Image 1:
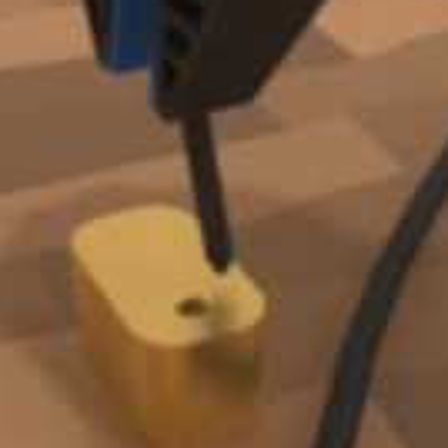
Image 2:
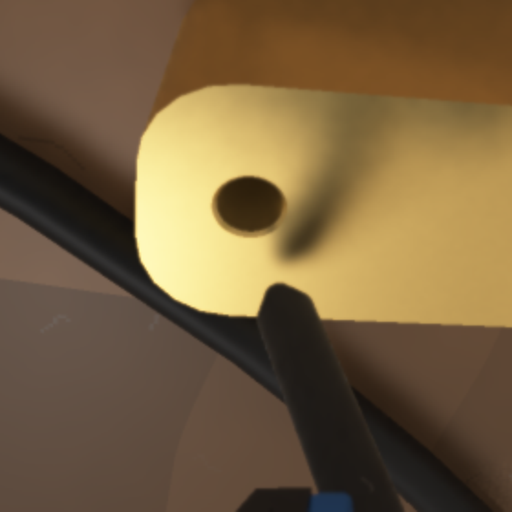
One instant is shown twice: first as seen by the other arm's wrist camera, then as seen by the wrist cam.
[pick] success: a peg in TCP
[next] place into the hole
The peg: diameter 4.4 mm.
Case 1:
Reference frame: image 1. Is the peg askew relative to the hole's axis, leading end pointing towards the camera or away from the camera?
towards
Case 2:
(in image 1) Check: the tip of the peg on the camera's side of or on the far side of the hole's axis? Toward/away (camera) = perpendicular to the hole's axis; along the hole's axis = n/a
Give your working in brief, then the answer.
Image 1: leading end at x=222, y=272, hole at x=192, y=305
Image 2: leading end at x=277, y=293, hole at x=249, y=207
Let g be the gap along the axis, d the offset away from image 1's camera, and s the offset to the right in image 1
s ≈ 4.5 mm
In image 1 it looks 4.8 mm out along the axis: 0.81 g + 0.58 d - 0.01 s = 4.8
In image 2 it looks 3.1 mm across the axis (right is positive): 0.94 d - 0.33 s = 3.1
Solving: g = 2.5 mm, d = 4.9 mm
So: far side
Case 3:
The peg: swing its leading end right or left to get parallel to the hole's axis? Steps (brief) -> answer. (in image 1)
Leading end at x=222, y=272
20 mm back along its center line: x=199, y=143
If it were straight, that would be at x=220, y=154
The difference has a component of 20.4 px left
At about 7.06 px/mm, that's 20.4 / 7.06 = 2.9 mm
Its tail end leans asin(2.9 / 20) = 8° that way, so its leading end points right
So: left
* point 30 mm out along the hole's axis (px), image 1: x=186, y=124
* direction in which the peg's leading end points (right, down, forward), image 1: [0.18, 0.95, 0.23]
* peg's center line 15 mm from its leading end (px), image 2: x=330, y=426
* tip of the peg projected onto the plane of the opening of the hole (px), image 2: x=279, y=273
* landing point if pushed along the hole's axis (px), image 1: x=222, y=286
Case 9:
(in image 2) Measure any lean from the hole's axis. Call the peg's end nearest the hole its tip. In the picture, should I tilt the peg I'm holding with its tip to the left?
No
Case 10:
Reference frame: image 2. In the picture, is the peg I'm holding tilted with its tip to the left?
Yes
